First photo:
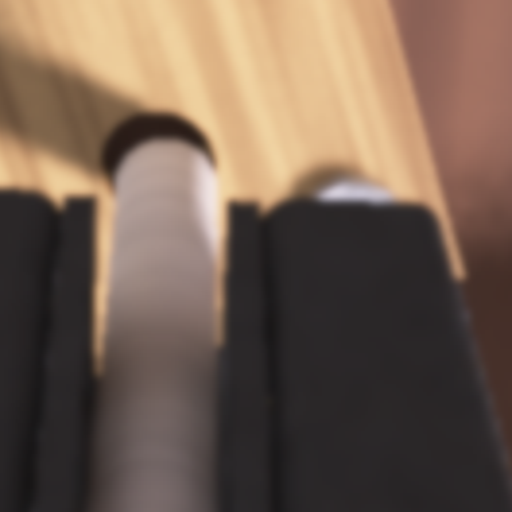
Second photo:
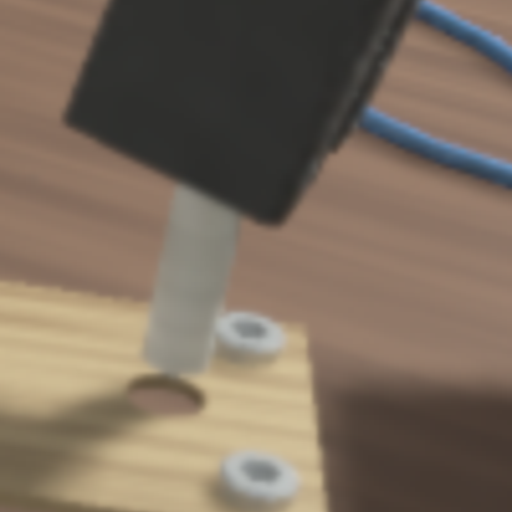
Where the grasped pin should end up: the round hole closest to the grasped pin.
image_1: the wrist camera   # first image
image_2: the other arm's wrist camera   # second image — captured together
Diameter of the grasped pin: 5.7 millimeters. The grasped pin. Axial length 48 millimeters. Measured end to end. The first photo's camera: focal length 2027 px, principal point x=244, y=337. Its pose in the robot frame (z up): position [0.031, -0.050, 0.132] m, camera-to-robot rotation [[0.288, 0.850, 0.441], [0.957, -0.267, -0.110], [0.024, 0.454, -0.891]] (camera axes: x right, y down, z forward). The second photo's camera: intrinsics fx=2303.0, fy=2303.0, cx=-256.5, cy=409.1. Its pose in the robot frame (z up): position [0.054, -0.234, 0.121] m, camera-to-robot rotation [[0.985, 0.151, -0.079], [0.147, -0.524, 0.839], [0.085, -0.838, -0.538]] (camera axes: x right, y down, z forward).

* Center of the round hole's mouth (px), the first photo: x=158, y=165
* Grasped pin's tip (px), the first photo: x=166, y=186
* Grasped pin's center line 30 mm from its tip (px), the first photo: x=155, y=449
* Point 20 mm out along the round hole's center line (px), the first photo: x=152, y=315
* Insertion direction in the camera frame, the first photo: [-0.02, -0.45, 0.89]
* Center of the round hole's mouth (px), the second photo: x=166, y=395
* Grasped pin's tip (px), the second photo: x=175, y=358
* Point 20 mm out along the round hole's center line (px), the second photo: x=212, y=184
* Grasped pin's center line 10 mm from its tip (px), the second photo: x=197, y=254
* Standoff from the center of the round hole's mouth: 3 mm
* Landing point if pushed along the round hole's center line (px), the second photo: x=167, y=392
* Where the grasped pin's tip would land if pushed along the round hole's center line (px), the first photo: x=166, y=164

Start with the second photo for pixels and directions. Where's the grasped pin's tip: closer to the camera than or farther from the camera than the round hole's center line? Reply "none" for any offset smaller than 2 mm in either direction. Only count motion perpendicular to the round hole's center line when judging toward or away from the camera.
none
